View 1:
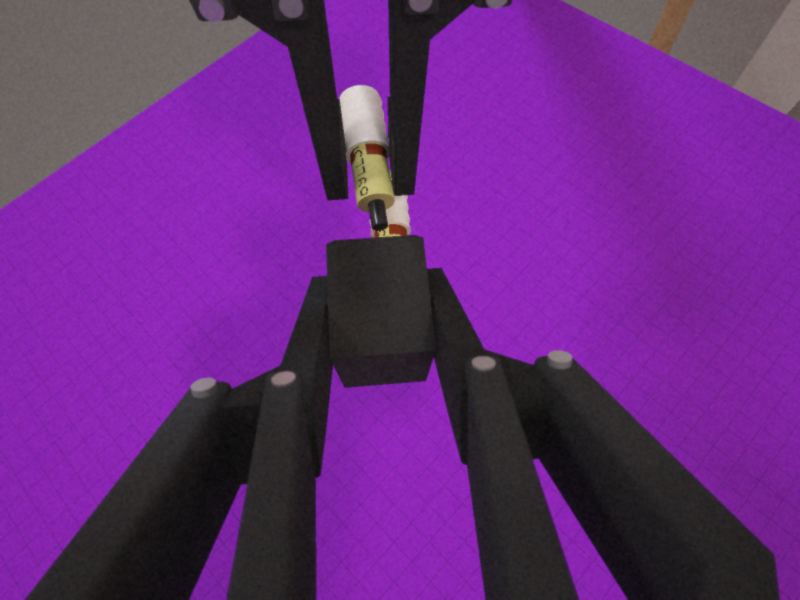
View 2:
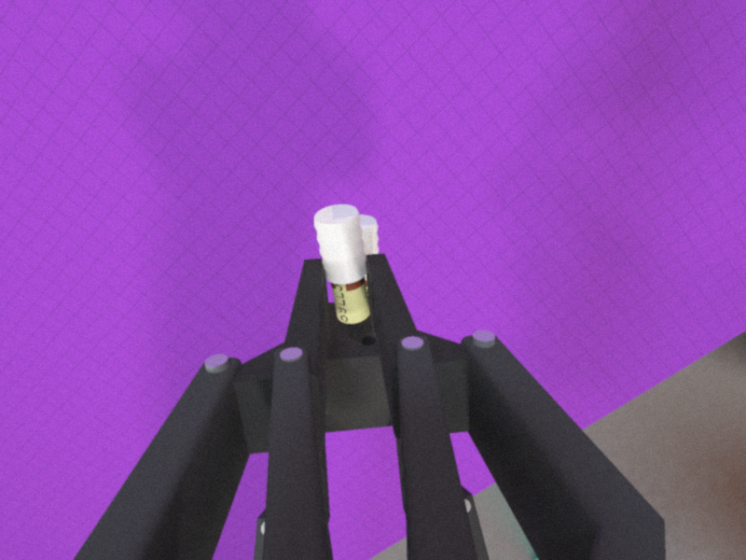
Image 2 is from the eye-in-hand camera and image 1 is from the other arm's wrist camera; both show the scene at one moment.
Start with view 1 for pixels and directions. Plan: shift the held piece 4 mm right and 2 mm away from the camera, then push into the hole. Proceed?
Not yet. Tilt the held piece's rear end 4 degrees right and 3 degrees away from the camera, pivoting on its tip. Then make that move, and slide it straight in.
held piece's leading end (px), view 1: x=380, y=227
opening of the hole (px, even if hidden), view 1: x=394, y=249
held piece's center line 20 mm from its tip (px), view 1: x=370, y=169
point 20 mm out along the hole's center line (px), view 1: x=389, y=191
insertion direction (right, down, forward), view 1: [0.08, 0.94, -0.34]
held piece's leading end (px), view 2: x=356, y=330
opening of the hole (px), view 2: x=368, y=341
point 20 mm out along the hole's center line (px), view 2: x=365, y=295
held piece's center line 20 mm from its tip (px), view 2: x=348, y=285
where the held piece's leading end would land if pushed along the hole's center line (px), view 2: x=357, y=345
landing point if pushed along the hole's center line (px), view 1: x=381, y=247

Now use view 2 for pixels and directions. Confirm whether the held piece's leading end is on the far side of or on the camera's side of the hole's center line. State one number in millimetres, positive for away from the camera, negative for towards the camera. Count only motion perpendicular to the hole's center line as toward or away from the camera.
-2

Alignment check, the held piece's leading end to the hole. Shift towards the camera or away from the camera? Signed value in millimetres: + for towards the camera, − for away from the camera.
-2

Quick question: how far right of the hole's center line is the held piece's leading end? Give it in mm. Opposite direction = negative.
-4
